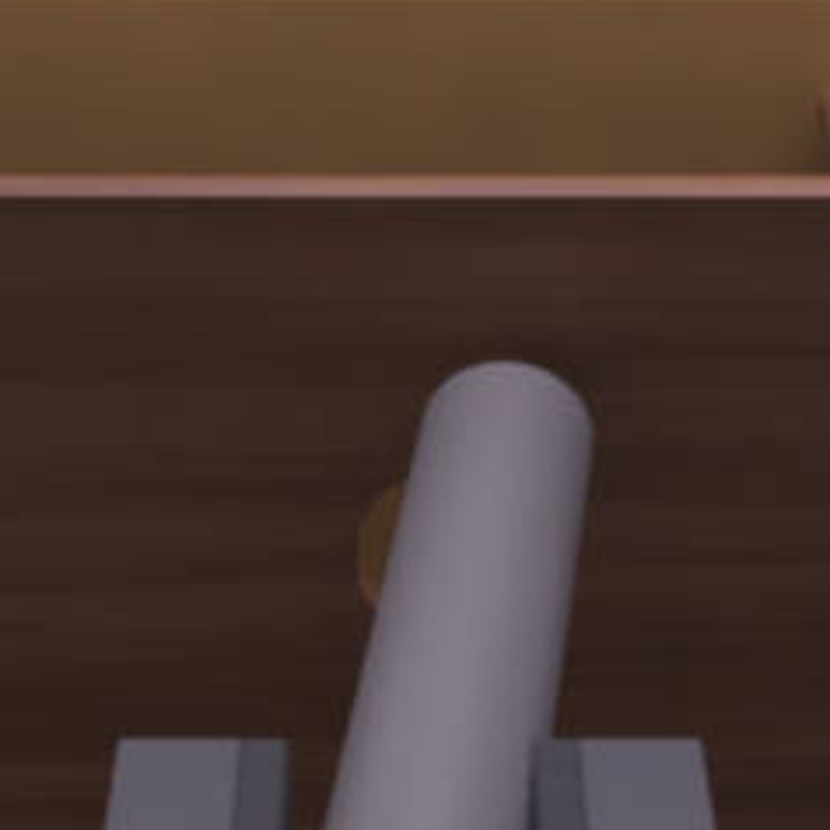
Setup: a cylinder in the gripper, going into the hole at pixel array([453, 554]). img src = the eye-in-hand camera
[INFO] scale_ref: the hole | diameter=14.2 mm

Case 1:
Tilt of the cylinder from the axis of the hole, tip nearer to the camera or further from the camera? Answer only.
nearer
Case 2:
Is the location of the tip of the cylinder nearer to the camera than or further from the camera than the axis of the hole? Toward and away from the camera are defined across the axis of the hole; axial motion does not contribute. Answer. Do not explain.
nearer
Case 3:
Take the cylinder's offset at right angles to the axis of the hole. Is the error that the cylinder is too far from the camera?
No
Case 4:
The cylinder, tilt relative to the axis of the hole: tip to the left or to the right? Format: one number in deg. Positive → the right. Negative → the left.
8
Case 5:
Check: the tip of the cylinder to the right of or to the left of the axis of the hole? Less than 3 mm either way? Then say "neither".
right
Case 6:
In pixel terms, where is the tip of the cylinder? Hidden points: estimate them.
(509, 428)
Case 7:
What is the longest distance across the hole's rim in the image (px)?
196 px
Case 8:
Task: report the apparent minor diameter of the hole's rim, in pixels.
163 px
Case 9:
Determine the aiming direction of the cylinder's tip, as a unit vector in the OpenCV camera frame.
[0.14, -0.74, 0.66]
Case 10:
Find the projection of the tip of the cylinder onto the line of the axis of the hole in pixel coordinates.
(454, 579)
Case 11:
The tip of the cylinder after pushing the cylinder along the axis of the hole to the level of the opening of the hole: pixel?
(507, 404)
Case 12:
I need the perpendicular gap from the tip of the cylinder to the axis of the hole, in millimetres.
12.8 mm
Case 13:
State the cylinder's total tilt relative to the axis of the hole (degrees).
9 degrees
